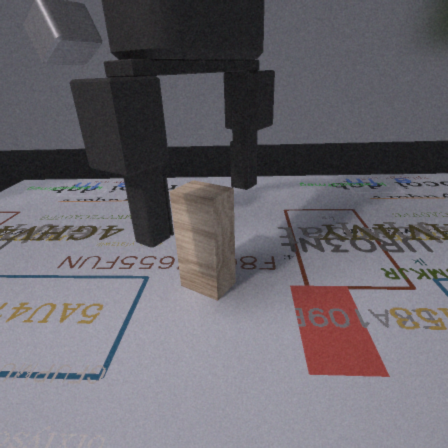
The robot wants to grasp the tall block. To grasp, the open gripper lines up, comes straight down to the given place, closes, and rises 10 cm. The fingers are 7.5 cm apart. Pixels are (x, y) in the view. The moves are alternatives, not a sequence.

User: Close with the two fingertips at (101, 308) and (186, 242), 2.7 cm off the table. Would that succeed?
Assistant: No.

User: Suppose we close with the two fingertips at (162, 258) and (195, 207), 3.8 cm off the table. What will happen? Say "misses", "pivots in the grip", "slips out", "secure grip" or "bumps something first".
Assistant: slips out

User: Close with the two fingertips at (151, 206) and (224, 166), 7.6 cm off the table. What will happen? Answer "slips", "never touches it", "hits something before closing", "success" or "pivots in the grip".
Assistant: never touches it

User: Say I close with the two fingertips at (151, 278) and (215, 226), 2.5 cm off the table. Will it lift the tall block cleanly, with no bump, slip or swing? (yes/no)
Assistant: yes

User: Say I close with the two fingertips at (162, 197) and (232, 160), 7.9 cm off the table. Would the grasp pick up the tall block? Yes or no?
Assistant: No

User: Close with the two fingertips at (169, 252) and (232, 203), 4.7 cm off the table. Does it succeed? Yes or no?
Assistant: Yes

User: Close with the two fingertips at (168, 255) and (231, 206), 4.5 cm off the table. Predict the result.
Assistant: It's held firmly, and lifts cleanly.

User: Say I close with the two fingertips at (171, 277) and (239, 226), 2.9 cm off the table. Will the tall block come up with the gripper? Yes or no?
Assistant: Yes

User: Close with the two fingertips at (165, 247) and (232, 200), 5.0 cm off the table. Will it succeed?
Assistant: Yes

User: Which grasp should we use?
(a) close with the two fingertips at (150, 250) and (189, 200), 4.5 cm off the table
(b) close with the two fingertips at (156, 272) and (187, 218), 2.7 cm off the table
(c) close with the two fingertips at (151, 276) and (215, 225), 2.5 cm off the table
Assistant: (c)
